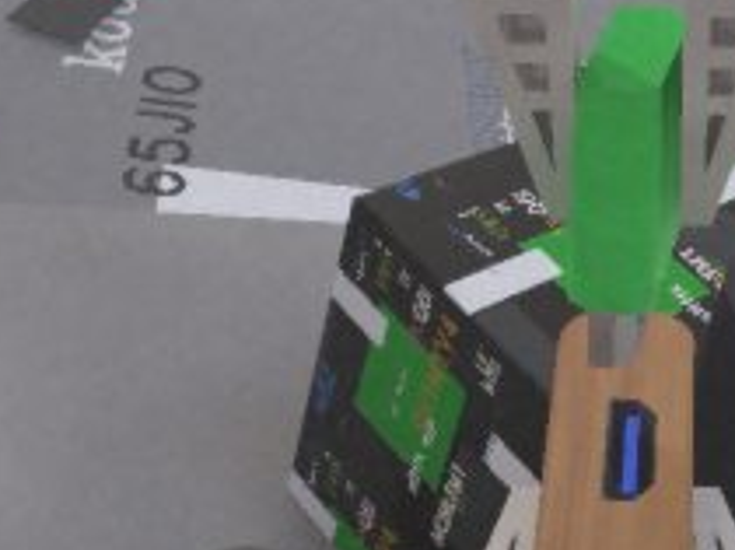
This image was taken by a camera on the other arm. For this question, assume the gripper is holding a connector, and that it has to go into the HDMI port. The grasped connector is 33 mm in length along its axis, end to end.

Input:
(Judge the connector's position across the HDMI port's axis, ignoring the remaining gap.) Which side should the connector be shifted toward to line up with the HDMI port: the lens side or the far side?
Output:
the lens side
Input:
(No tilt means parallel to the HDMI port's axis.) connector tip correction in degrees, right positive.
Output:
2
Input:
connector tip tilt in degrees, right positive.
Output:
-2
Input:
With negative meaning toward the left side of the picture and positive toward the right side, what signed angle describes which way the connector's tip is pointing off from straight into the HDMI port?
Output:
-2°
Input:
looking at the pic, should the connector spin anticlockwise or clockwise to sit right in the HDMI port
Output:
anticlockwise
